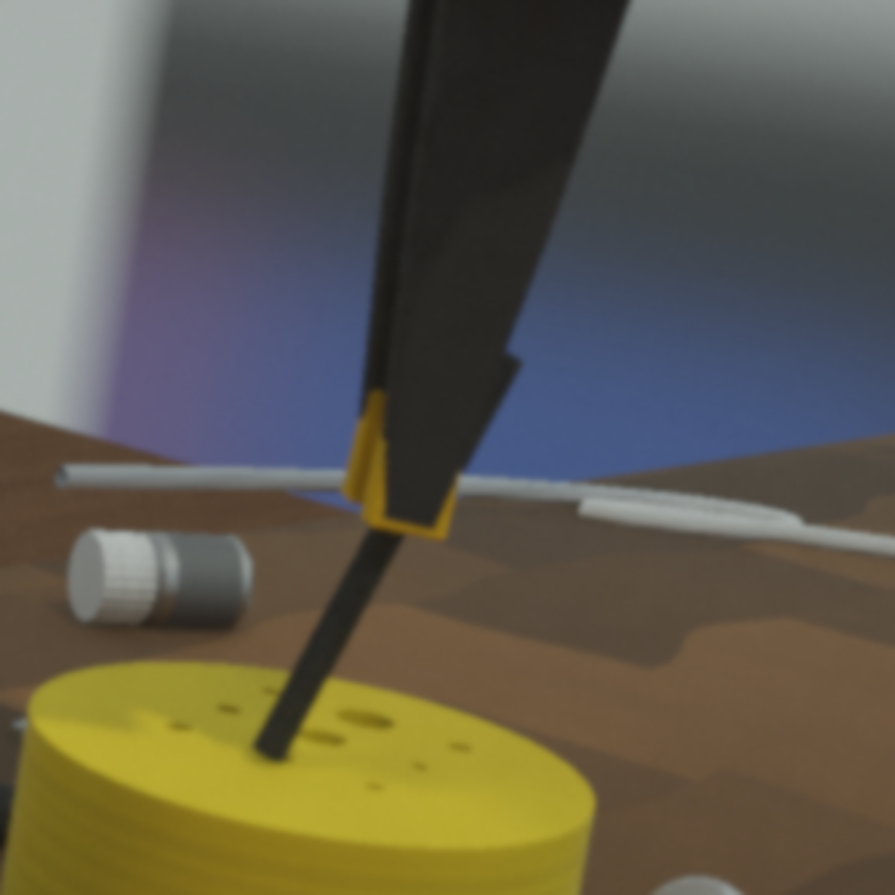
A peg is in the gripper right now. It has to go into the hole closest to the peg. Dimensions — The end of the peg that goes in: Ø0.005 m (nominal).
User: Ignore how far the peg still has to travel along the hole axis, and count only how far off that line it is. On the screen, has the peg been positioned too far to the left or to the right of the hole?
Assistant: It has been positioned too far to the left.
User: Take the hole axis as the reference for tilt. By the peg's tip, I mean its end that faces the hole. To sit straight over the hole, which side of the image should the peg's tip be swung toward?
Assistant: Right
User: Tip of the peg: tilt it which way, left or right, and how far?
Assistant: 19° to the right
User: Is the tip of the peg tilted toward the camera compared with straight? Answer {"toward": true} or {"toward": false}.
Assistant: {"toward": true}
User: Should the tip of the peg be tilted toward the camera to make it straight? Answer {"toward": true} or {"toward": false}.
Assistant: {"toward": false}
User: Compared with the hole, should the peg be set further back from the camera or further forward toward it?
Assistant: Further back
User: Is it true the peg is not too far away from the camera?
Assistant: Yes
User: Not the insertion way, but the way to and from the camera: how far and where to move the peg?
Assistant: 3.2 mm farther from the camera
